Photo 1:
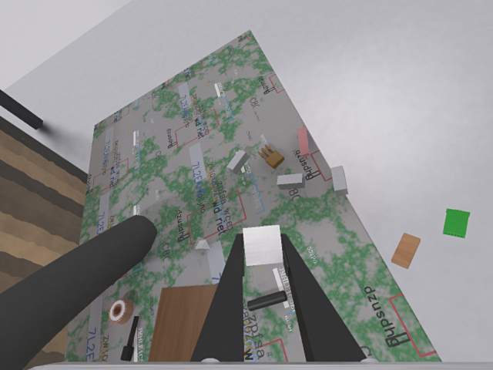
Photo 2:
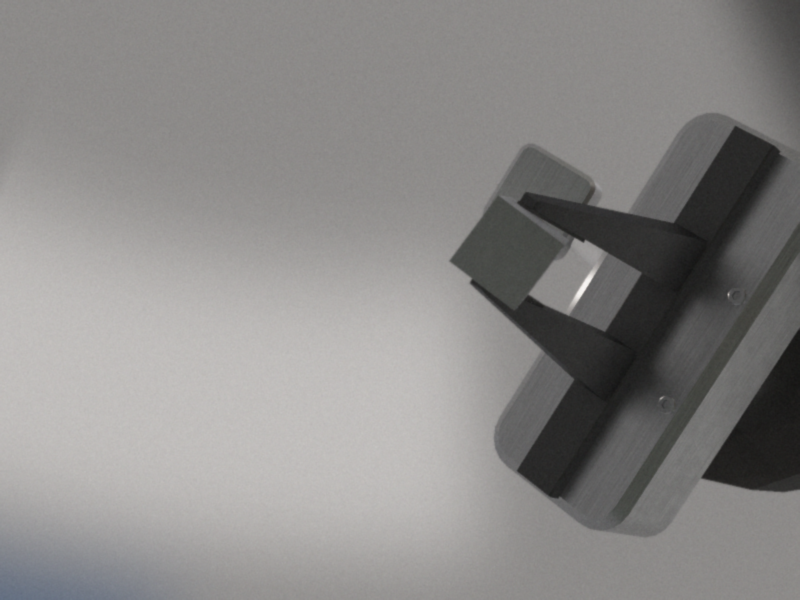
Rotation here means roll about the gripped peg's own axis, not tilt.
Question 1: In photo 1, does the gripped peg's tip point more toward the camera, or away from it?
away
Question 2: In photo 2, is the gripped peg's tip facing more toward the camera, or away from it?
toward
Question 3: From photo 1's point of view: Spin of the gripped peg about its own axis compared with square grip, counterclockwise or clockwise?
counterclockwise
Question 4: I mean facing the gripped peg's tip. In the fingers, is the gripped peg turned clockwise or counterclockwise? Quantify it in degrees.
5° clockwise
